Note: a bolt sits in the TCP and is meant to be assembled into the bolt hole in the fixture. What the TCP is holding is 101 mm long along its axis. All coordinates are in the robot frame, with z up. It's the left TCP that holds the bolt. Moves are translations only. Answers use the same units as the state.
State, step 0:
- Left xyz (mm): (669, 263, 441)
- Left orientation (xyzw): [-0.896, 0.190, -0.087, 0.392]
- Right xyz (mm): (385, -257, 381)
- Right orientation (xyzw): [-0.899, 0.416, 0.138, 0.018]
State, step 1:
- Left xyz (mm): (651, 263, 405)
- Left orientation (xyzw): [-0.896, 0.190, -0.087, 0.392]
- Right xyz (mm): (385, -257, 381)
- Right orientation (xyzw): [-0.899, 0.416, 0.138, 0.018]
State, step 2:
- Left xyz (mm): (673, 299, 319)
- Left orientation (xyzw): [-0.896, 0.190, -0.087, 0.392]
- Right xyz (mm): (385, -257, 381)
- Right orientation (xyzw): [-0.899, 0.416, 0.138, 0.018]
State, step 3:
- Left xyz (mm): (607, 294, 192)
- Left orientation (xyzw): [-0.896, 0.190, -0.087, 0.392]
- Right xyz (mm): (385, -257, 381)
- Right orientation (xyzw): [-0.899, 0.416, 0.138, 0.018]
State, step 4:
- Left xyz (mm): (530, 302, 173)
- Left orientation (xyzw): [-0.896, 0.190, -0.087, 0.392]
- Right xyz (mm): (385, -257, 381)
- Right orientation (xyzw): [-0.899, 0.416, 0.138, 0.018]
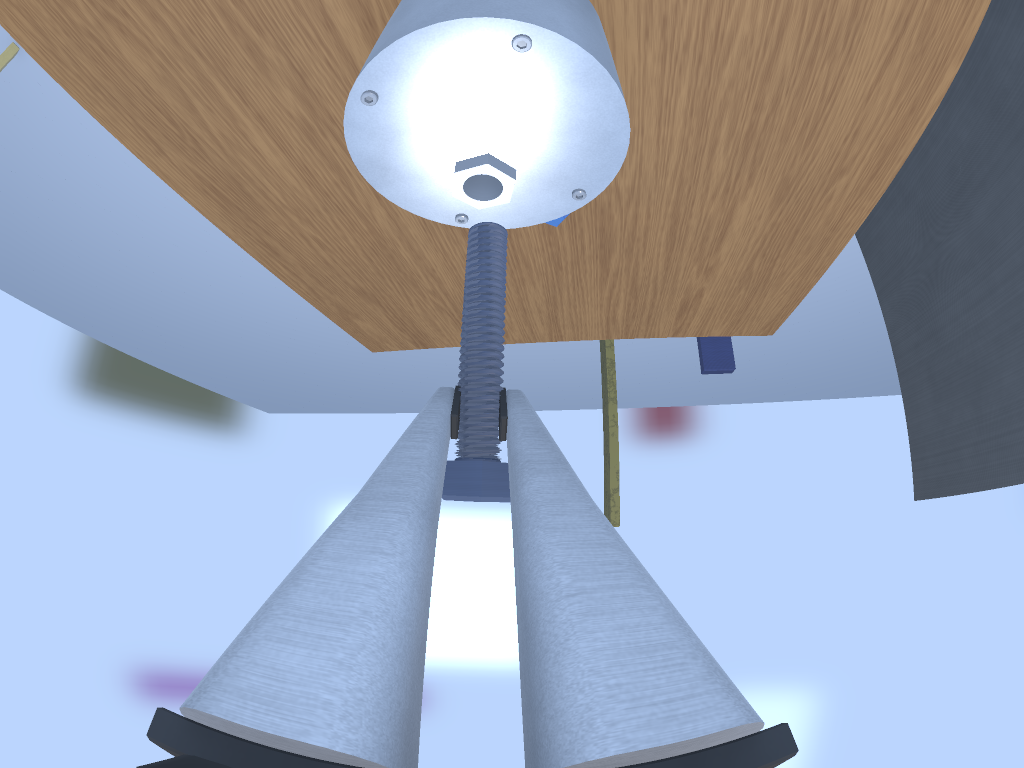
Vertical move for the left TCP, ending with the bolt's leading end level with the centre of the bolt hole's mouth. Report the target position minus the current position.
(0, 0, -22)
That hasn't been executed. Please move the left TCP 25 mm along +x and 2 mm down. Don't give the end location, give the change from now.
(25, 0, -2)
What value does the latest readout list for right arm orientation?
[-0.899, 0.416, 0.138, 0.018]
